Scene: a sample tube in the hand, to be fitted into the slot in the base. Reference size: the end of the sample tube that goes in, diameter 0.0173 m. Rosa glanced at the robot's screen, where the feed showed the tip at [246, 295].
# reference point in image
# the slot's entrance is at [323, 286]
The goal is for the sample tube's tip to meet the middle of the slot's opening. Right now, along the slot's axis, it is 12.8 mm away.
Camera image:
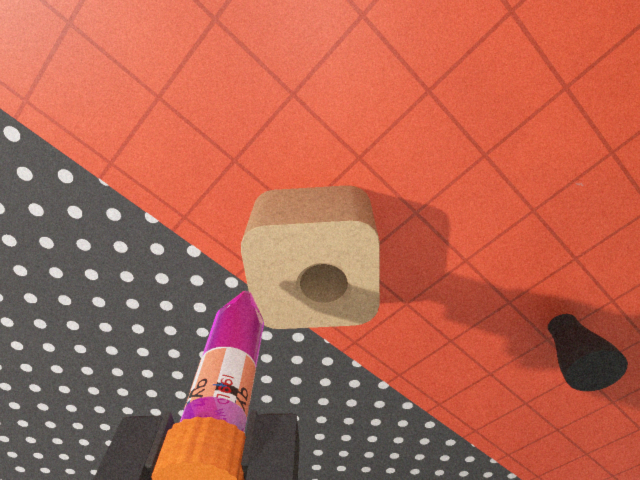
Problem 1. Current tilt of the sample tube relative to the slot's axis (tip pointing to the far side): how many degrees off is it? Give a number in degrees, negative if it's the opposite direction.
0
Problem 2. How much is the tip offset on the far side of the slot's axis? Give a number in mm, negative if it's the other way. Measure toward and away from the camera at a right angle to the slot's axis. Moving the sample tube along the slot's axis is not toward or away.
-0.9
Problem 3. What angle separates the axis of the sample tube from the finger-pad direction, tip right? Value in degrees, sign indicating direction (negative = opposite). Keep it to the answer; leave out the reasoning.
0
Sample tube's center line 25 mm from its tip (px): [234, 341]
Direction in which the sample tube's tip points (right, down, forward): [0.00, -0.51, 0.86]
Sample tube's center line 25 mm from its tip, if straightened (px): [234, 341]
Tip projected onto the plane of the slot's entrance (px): [251, 276]
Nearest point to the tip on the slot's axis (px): [323, 305]
